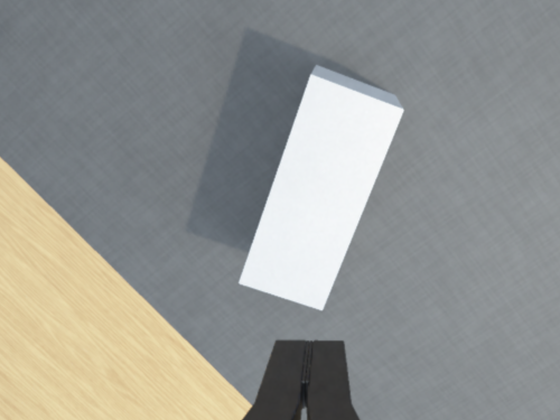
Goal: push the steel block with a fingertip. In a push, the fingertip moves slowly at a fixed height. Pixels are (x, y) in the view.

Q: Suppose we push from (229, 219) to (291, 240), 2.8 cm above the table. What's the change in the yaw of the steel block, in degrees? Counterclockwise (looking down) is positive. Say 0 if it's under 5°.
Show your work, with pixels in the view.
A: In the view, it goes mostly right.
The center of mass is at (319, 186).
The push's line passes below the center of mass.
Pushing right, below the center of mass, turns it counterclockwise.
Answer: 24
